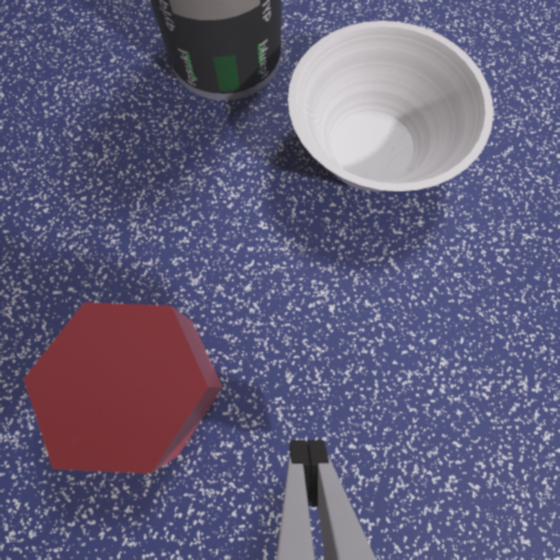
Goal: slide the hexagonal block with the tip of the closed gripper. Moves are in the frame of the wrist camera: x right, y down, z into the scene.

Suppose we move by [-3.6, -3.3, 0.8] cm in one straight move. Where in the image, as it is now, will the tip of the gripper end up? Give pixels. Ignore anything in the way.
[213, 366]

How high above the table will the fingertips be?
2.7 cm

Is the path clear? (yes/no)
no

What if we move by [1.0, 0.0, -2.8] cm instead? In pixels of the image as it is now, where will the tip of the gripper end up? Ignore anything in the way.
[348, 503]
